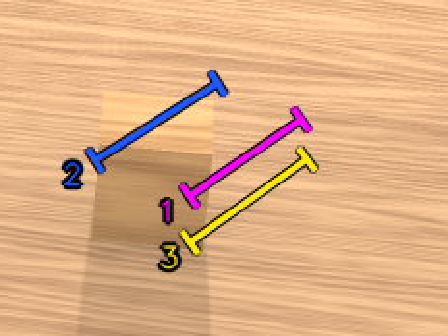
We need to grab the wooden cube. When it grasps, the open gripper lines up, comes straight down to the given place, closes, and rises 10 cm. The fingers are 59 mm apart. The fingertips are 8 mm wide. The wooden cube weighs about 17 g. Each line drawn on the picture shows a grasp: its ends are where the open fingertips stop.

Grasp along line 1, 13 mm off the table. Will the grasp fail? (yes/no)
yes
